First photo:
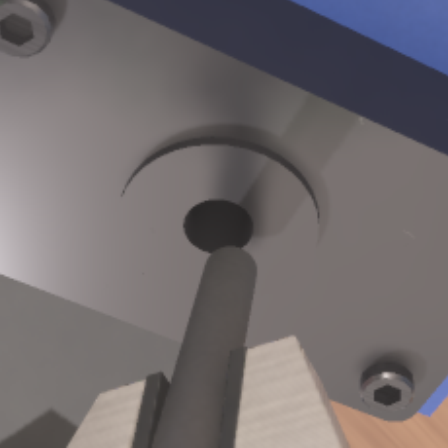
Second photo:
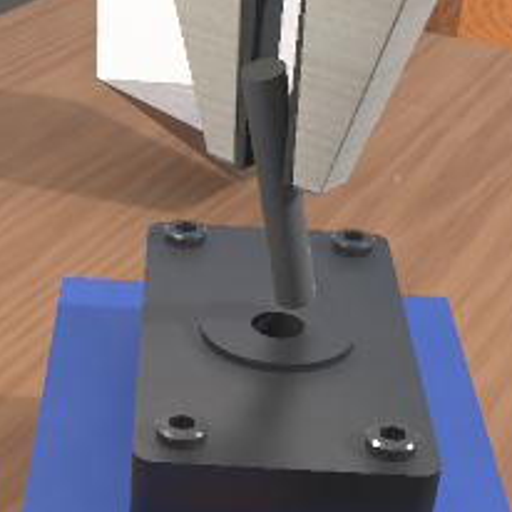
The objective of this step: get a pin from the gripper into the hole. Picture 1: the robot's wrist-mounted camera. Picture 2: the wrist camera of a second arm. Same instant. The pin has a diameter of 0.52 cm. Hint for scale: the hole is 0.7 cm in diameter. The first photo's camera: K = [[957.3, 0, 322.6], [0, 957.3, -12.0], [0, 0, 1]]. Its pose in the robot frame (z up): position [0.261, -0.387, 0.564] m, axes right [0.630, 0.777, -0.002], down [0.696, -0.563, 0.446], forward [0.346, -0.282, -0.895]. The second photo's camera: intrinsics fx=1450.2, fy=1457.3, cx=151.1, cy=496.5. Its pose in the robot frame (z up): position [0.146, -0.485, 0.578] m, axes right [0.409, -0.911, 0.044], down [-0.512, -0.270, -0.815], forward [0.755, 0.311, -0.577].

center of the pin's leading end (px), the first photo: (230, 270)
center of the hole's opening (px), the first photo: (218, 227)
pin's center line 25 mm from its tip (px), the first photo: (191, 438)
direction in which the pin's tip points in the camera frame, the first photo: [0.02, -0.20, 0.98]
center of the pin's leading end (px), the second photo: (295, 296)
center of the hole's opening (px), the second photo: (278, 324)
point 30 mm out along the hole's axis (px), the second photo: (302, 95)
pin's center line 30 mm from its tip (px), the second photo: (265, 83)
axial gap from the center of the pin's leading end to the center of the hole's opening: 3 mm
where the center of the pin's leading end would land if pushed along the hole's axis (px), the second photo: (293, 315)
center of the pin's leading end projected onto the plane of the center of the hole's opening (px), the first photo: (233, 251)

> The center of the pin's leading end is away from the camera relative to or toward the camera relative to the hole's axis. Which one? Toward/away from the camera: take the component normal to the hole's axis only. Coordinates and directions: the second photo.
away

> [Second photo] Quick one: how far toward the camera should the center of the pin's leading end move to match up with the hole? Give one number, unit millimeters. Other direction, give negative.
3

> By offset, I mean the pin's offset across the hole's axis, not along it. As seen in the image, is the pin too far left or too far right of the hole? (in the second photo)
Too far right

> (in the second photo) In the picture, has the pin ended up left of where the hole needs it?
No

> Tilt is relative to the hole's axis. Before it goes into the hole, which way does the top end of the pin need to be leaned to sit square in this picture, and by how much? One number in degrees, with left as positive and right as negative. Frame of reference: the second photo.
-11.9°

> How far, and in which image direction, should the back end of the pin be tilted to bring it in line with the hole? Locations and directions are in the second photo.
11.9° to the right

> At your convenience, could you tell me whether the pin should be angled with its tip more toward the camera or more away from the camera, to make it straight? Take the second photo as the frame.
Toward

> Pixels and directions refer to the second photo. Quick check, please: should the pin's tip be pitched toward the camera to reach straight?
Yes

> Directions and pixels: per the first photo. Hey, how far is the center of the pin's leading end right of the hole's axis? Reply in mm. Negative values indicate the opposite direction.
2

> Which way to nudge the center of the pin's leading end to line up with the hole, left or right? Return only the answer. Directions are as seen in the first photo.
left

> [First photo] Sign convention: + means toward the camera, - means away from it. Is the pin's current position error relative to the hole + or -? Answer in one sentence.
The error is -.
